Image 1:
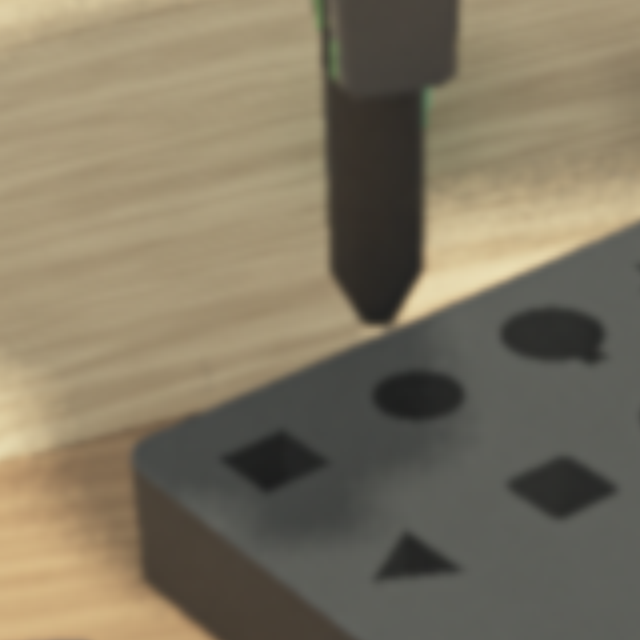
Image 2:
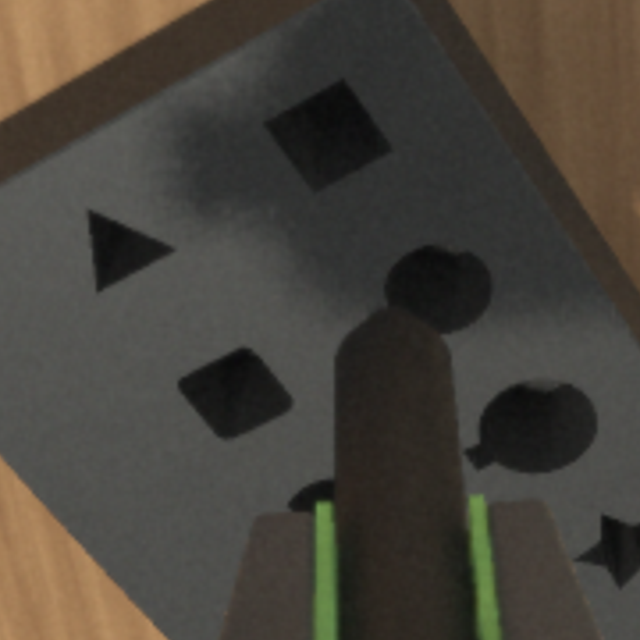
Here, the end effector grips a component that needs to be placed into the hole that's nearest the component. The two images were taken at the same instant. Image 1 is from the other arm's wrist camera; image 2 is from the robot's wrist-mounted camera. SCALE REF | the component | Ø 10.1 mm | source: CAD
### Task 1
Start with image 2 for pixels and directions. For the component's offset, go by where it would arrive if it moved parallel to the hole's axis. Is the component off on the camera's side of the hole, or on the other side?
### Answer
the camera's side

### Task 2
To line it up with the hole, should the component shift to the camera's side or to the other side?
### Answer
the other side

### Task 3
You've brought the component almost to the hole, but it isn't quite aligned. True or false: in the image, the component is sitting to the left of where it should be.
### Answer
True
